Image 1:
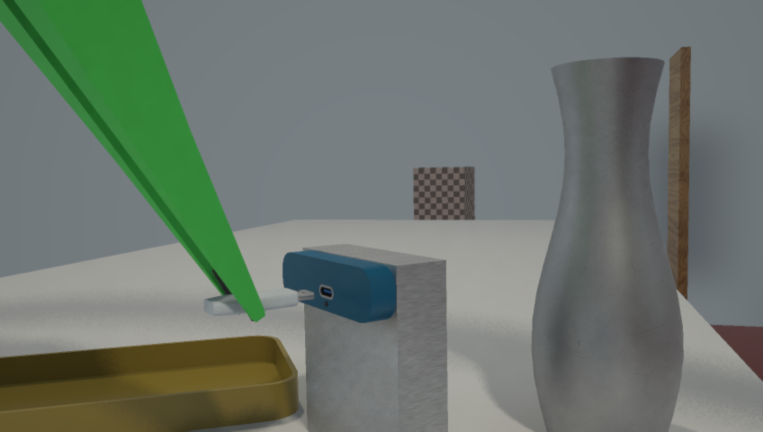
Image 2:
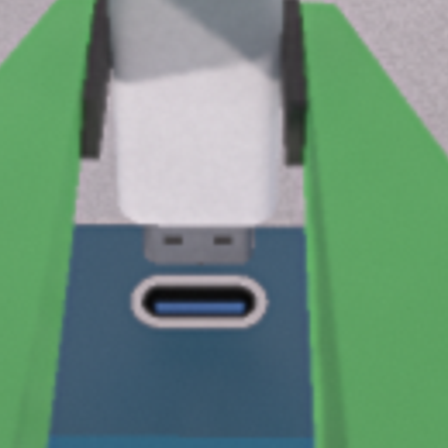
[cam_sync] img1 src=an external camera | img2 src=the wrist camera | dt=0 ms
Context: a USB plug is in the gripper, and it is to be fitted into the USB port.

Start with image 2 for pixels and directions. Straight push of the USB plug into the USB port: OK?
Yes. It's lined up and straight, so push it straight in.
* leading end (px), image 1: (309, 294)
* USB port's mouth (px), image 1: (326, 291)
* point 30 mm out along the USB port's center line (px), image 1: (246, 302)
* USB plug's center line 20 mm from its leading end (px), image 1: (256, 301)
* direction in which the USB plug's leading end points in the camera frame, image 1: [0.84, -0.05, 0.55]
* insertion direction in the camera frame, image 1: [0.84, -0.05, 0.55]
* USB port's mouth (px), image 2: (199, 301)
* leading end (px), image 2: (198, 251)
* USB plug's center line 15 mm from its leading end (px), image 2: (197, 130)
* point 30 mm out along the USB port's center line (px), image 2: (196, 58)
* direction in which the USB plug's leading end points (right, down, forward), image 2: [-0.02, 0.72, 0.69]
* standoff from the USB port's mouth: 6.7 mm
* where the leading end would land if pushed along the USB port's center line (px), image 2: (199, 300)
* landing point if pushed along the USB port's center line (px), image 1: (326, 292)
